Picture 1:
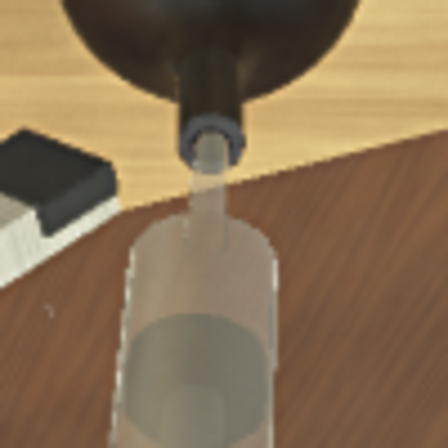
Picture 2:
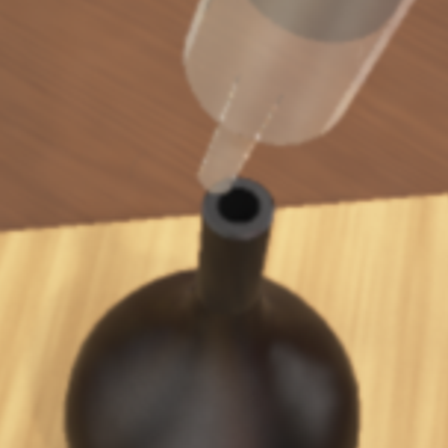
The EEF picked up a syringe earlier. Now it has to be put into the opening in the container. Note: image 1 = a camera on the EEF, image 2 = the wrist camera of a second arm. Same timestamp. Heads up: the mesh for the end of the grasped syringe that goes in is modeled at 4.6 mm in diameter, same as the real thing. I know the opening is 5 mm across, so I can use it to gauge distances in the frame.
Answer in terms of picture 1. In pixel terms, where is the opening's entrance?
(211, 146)
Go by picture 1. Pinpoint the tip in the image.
(211, 143)
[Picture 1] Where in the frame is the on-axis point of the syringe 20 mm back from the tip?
(203, 266)
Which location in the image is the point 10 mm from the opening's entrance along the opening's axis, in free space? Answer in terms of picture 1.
(211, 190)
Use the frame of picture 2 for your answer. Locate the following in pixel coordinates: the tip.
(215, 178)
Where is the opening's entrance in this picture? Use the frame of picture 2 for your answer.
(238, 205)
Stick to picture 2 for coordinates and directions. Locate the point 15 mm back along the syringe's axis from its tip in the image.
(254, 98)
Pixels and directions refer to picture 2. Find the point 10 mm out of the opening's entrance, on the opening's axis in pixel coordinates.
(245, 150)
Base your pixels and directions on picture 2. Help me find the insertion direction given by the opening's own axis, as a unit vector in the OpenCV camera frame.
[0.00, 0.41, 0.91]
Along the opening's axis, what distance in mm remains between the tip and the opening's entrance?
4 mm
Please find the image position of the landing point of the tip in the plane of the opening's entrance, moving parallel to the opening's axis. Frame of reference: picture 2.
(213, 200)
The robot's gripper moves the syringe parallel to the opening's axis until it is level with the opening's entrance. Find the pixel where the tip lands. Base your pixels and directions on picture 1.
(211, 124)
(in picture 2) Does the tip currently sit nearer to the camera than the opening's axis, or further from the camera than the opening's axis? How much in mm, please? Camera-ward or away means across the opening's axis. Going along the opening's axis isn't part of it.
0 mm
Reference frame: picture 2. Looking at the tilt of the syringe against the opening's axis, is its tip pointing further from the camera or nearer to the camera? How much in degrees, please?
Further, 4°
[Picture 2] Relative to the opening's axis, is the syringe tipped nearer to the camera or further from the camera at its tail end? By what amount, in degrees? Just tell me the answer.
Nearer, 4°
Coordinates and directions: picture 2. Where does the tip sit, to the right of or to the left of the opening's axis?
Left
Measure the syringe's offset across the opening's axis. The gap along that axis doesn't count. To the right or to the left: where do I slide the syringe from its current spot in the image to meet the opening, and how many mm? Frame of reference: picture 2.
To the right, 3 mm
